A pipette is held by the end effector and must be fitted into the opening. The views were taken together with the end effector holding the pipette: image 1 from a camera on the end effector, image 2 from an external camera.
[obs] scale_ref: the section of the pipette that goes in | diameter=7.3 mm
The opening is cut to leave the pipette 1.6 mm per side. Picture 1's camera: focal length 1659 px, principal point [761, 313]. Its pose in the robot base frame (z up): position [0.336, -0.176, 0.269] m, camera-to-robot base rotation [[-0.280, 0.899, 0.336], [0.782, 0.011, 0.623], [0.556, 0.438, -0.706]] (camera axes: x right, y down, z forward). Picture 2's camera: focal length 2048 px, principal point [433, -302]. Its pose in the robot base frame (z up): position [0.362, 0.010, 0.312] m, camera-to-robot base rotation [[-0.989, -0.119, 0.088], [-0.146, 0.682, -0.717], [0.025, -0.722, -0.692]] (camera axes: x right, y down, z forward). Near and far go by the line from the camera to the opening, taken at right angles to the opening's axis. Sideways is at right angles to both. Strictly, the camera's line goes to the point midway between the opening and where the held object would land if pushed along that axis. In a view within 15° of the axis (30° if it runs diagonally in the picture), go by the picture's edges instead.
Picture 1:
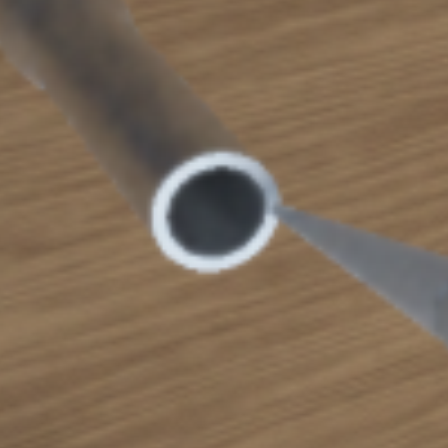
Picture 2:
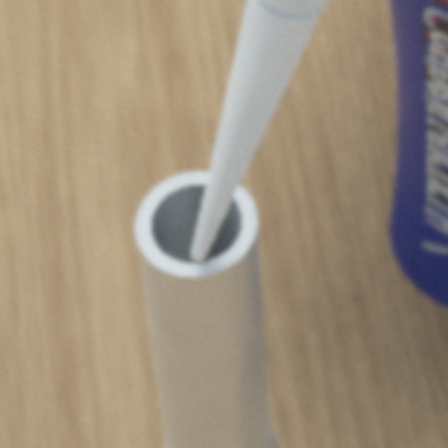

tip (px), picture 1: [277, 210]
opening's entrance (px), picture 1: [217, 212]
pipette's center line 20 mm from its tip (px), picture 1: [347, 246]
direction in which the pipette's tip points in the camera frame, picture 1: [-0.57, -0.22, 0.79]
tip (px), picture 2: [198, 255]
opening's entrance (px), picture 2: [196, 223]
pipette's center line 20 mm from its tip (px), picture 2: [232, 155]
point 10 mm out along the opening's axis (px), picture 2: [191, 174]
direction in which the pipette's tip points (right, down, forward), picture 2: [-0.25, 0.71, 0.66]
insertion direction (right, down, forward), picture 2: [-0.02, 0.72, 0.69]
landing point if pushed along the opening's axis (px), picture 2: [199, 267]
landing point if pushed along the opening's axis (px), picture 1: [269, 201]

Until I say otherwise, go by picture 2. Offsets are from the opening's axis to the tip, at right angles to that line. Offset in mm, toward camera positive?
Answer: 5.7 mm

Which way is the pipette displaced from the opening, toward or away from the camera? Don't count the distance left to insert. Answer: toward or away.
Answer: toward

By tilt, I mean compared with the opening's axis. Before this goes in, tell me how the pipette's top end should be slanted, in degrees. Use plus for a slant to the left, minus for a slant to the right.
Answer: +13.3°

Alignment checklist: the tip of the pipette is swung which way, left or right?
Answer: left
